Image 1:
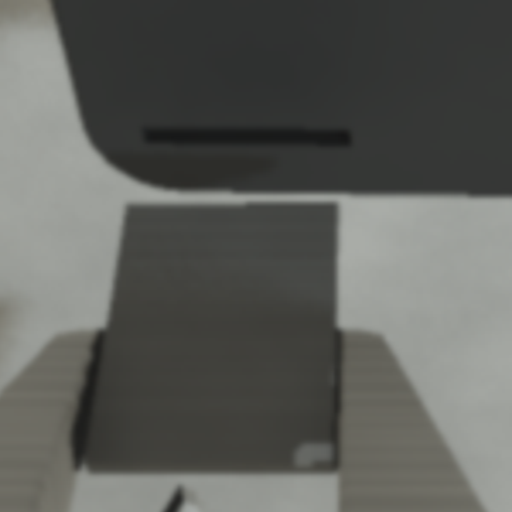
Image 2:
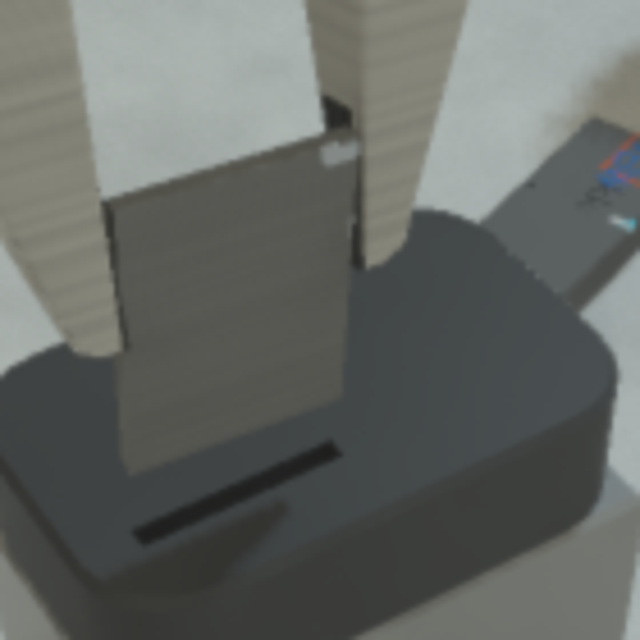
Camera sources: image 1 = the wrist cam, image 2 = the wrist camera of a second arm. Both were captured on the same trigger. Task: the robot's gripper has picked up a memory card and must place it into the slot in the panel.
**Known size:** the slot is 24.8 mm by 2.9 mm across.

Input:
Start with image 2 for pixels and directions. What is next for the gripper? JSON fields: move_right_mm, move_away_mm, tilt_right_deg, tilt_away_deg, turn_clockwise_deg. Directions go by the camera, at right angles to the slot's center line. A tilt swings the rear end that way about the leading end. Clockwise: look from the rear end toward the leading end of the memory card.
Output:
{"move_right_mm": -0.1, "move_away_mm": 1.1, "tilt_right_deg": -4, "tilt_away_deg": 1, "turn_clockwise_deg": -2}
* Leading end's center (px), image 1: (233,206)
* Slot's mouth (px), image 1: (246,136)
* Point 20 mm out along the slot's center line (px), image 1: (224,271)
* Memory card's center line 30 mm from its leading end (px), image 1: (211,450)
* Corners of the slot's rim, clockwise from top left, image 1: (140,127), (350,129), (351,146), (144,143)
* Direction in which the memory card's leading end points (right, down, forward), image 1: [0.01, -0.70, 0.71]
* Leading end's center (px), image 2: (234,430)
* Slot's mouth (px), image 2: (239,492)
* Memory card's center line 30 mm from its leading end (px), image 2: (233,185)
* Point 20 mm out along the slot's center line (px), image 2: (225,348)
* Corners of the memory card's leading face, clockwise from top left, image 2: (122,462), (331,387), (341,399), (131,476)
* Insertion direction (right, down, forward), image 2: [0.00, 0.59, 0.81]
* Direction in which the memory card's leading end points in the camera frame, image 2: [-0.07, 0.58, 0.81]
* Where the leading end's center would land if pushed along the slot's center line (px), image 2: (240,499)
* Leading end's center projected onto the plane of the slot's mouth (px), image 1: (243,142)
